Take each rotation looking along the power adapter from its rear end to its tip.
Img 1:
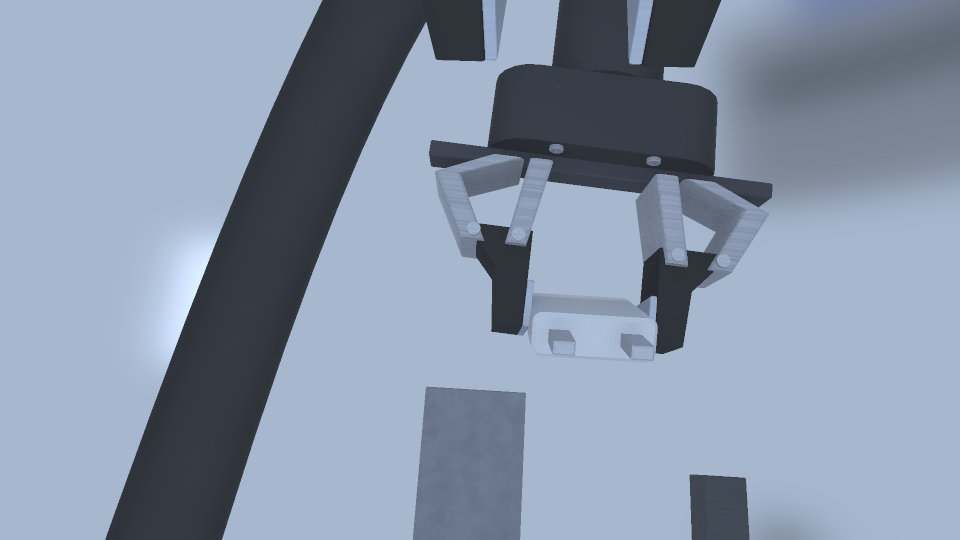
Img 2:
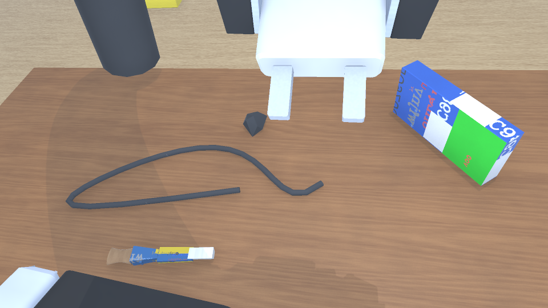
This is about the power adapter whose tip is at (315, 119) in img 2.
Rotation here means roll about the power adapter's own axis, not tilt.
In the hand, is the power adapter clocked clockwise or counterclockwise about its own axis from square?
Clockwise
